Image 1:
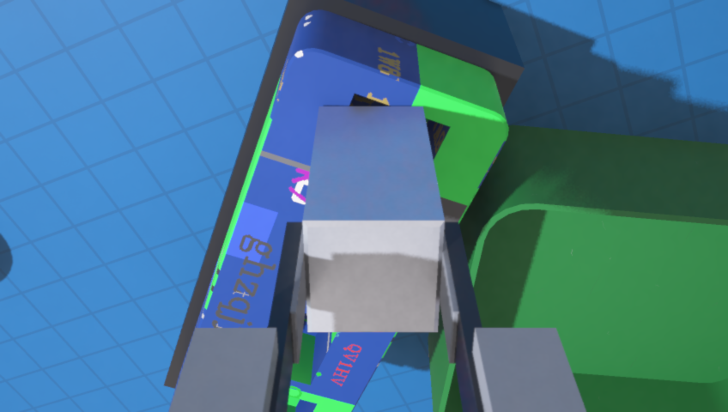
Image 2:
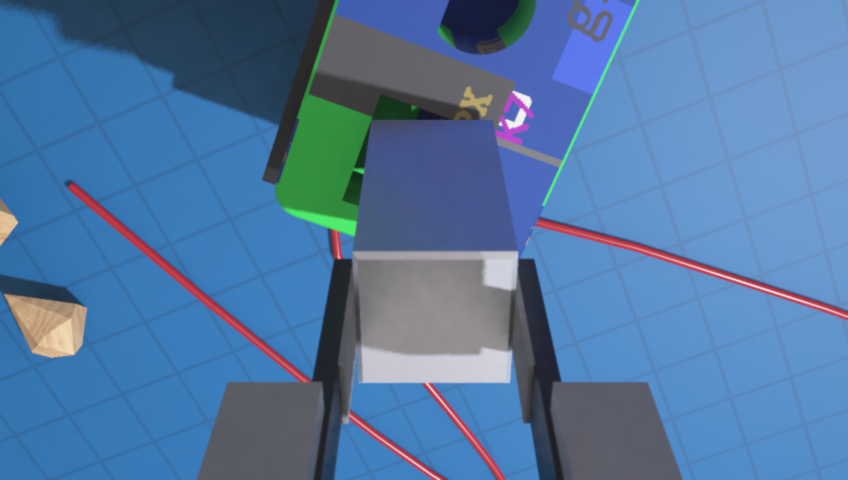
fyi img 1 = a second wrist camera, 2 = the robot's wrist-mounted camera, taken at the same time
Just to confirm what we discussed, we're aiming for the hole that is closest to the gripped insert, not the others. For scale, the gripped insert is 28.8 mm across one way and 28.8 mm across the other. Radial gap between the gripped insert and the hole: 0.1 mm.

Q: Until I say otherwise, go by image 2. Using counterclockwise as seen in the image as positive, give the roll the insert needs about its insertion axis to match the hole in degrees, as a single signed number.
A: -21
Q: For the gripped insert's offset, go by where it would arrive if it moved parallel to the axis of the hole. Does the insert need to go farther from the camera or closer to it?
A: Closer to the camera, by 1 mm.
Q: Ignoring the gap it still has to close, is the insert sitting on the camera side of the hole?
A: No
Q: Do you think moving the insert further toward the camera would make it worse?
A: No
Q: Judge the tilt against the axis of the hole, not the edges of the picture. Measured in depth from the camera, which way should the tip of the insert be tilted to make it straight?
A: Away from the camera
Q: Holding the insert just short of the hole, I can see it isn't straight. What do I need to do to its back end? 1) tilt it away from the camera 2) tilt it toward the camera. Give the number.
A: 2
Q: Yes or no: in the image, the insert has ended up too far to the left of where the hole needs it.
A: No
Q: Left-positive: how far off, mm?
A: -4 mm
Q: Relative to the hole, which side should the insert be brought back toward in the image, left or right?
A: Left
